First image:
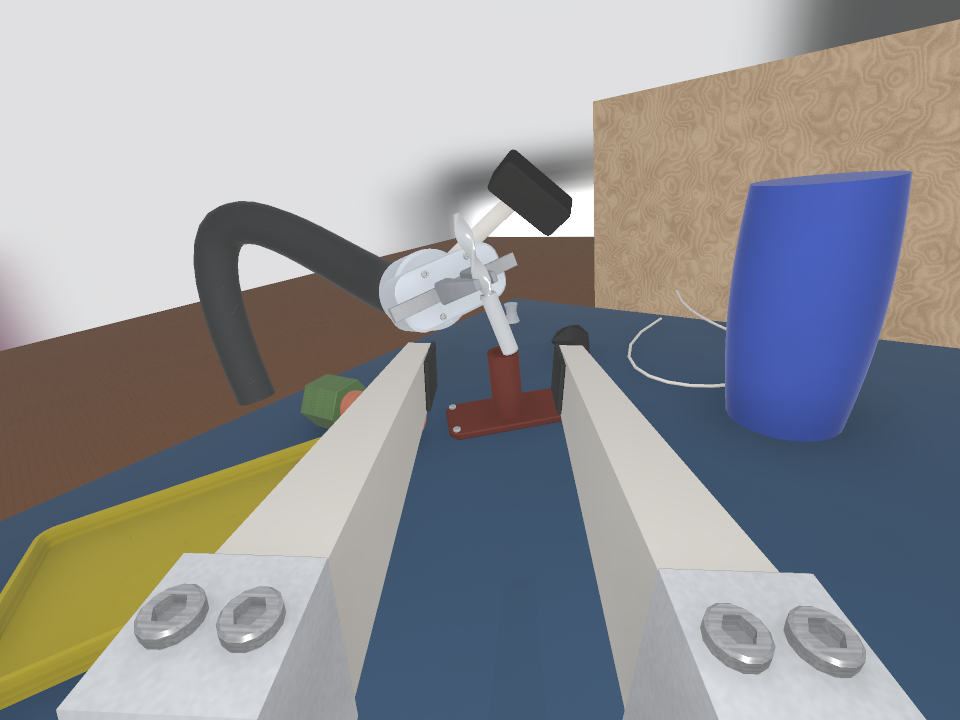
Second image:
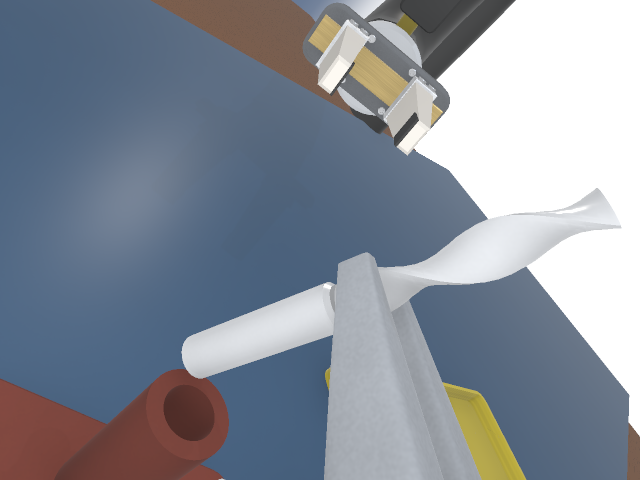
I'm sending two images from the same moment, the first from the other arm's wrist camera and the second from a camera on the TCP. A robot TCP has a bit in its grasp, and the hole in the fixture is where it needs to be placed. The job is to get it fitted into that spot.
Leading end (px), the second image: [195, 357]
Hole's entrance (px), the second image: [190, 411]
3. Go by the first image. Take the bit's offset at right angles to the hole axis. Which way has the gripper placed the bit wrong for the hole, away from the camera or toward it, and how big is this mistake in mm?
Toward the camera, 11 mm.
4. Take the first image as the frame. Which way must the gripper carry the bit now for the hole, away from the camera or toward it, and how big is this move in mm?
Away from the camera, 11 mm.
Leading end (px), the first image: [511, 352]
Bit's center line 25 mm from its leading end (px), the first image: [497, 316]
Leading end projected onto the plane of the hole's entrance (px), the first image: [511, 356]
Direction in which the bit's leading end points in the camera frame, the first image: [0.38, 0.89, 0.27]
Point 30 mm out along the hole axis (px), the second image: [274, 342]
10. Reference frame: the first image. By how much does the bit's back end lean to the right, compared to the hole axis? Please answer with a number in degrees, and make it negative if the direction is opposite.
-16
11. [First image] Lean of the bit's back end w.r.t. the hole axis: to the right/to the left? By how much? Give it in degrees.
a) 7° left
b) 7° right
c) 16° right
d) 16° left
d
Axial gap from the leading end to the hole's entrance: 3 mm
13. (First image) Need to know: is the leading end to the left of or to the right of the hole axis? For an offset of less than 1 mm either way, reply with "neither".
Right
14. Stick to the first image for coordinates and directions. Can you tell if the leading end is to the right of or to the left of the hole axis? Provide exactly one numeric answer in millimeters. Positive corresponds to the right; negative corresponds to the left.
6
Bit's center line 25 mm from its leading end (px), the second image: [278, 327]
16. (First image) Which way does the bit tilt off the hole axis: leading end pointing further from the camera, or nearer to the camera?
Nearer
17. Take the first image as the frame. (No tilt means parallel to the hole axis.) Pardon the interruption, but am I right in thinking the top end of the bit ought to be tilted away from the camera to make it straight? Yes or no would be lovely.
No
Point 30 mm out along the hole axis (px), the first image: [498, 308]
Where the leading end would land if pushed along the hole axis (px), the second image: [188, 363]
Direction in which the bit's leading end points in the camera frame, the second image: [-0.84, 0.37, 0.41]
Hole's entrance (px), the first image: [502, 351]
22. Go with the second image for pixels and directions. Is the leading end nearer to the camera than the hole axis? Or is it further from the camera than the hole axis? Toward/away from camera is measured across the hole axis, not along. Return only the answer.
Further
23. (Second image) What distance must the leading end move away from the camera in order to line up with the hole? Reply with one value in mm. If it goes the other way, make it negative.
-8
